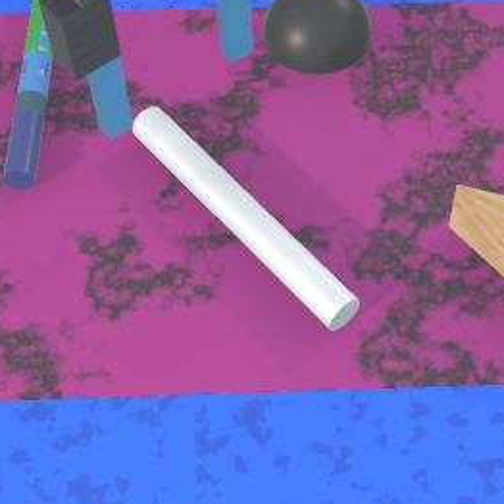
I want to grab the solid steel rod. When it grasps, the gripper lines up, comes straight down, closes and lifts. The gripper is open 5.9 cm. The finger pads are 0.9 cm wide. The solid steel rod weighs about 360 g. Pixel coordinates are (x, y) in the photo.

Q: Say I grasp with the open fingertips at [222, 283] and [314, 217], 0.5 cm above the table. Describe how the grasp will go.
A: It's held firmly, and lifts cleanly.
